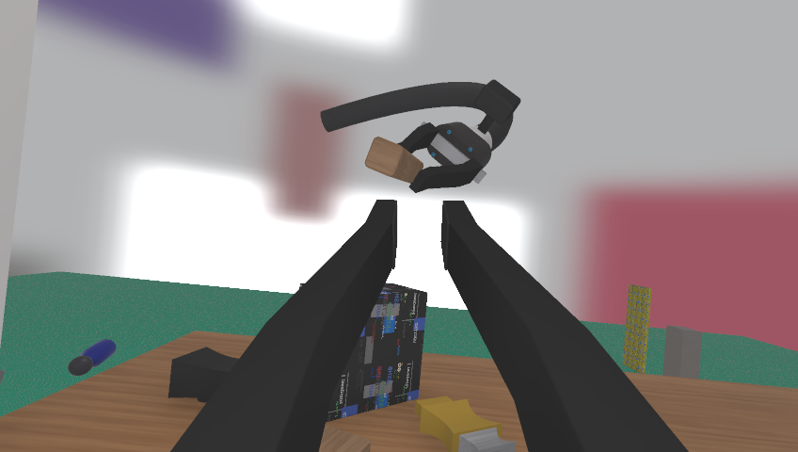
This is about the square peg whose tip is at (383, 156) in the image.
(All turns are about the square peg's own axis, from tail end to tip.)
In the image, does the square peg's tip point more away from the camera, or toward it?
Toward
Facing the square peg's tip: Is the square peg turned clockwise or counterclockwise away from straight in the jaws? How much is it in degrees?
18° counterclockwise
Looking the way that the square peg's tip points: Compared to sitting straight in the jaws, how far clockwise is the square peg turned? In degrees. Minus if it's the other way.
18
